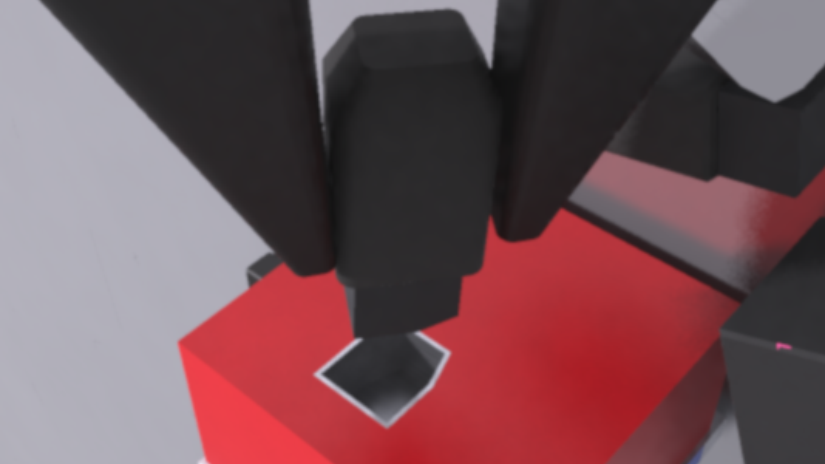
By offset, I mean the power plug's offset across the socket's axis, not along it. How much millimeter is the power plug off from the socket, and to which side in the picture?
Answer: 2 mm to the right

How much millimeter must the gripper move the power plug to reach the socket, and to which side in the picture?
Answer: 2 mm to the left

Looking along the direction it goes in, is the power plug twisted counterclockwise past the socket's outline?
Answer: No.

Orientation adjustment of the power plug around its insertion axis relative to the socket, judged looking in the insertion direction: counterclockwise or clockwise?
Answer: counterclockwise

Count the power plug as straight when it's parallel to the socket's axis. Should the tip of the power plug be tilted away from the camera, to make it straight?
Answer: No

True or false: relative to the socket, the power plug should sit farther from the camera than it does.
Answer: True

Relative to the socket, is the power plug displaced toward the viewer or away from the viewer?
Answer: Toward the viewer

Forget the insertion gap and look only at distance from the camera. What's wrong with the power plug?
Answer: Too close to the camera.

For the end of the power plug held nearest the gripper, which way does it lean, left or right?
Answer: right

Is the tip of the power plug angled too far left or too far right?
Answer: Too far left
